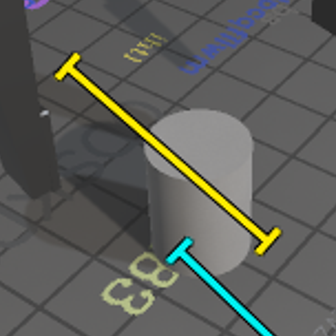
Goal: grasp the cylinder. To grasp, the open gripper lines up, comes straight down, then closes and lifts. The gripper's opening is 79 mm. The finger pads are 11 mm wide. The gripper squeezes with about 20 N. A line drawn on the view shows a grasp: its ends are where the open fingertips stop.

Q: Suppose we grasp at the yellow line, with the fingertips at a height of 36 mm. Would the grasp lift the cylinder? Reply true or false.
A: false
